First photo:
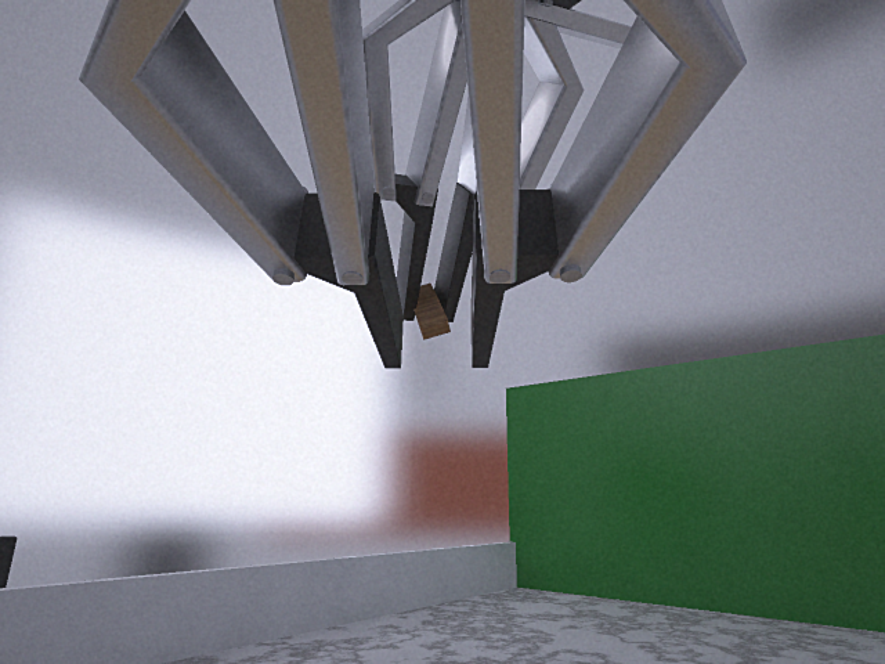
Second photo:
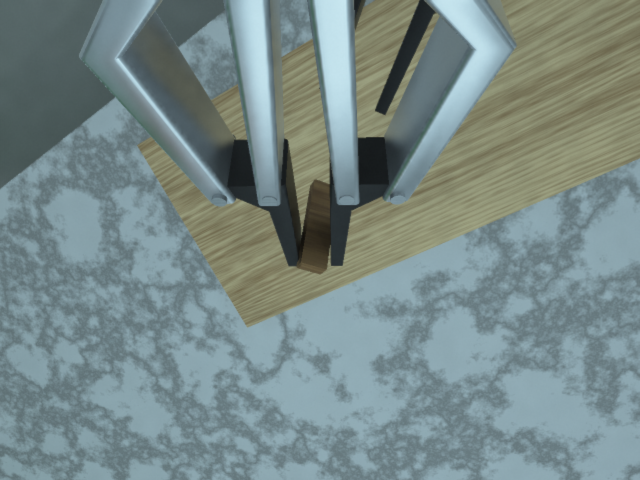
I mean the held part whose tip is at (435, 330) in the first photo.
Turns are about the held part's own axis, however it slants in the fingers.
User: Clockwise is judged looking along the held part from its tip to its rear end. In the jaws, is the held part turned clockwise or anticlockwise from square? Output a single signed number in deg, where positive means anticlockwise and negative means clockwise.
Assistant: 24
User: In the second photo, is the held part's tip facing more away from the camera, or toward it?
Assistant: Away
